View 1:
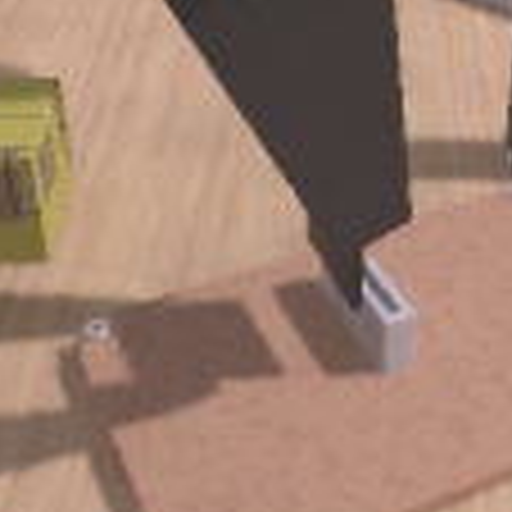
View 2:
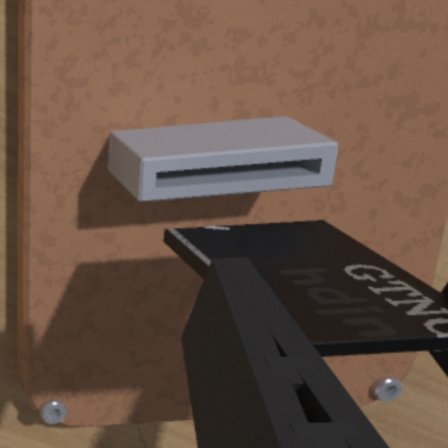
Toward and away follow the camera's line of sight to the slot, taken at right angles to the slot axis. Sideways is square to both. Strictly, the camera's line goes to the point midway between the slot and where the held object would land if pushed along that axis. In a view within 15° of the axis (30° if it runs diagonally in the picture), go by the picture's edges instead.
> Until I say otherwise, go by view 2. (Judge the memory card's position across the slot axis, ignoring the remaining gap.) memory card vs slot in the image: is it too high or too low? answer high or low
low
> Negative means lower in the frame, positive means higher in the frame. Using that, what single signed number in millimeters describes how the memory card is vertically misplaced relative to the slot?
-6 mm
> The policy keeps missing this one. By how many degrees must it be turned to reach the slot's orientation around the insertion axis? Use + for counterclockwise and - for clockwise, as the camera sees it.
2.6°
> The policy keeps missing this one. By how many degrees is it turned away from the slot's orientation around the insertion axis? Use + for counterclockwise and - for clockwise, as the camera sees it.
-2.6°
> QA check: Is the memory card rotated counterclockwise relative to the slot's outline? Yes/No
No
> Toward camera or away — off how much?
5 mm away from the camera.
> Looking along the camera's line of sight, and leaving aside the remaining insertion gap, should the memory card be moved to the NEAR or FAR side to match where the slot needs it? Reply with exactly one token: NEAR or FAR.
NEAR
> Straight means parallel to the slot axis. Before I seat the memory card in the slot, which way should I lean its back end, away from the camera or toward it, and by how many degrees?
Toward the camera, by 1.7 degrees.
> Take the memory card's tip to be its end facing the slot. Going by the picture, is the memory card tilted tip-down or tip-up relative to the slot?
tip-down
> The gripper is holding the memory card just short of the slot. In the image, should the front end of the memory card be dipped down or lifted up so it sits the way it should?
up
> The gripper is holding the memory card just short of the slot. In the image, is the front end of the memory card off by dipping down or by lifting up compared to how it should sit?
down
